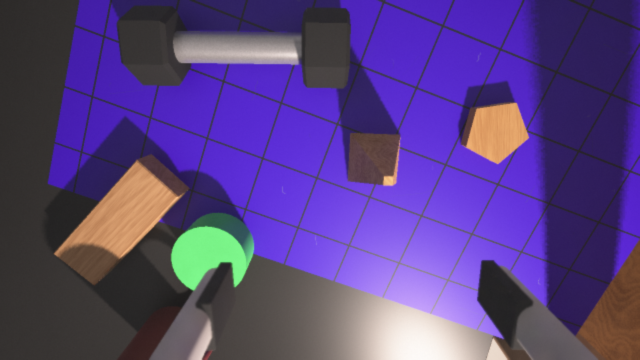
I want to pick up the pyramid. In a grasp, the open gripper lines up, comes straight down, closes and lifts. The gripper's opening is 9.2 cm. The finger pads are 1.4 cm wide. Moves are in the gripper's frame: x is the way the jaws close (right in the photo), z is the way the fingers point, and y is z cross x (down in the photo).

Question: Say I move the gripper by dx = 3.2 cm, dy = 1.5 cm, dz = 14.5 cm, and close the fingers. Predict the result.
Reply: The fingers miss it, and close on air.

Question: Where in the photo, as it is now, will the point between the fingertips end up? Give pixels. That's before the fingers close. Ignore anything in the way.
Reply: (380, 199)
